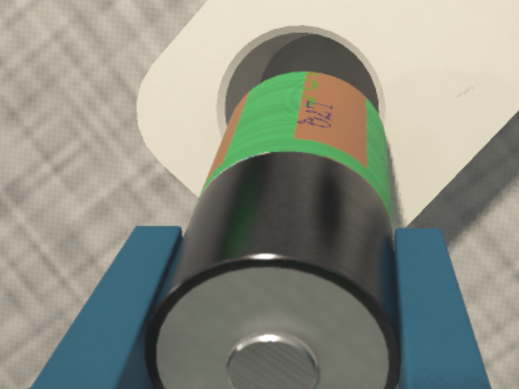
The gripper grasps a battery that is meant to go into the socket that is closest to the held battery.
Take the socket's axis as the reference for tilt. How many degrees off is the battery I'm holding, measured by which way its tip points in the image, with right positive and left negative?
-4°
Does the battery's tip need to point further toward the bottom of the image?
Yes
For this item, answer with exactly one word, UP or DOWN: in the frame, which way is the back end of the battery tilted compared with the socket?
DOWN
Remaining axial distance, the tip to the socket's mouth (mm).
Can't tell exactly from nearly end-on: probably 0 to 8 mm. A side view would help.
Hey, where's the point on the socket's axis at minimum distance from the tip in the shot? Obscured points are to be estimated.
[294, 115]
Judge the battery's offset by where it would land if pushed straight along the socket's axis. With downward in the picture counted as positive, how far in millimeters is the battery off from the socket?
+5.0 mm
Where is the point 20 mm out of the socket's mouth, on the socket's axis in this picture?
[278, 124]
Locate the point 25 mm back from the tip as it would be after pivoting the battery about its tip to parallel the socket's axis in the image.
[278, 173]
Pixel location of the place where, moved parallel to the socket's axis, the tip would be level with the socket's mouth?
[311, 140]
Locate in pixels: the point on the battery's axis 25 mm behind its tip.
[293, 229]
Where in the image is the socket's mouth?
[300, 111]
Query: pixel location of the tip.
[306, 145]
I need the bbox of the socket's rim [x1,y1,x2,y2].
[223, 32, 378, 188]
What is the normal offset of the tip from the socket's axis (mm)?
5.4
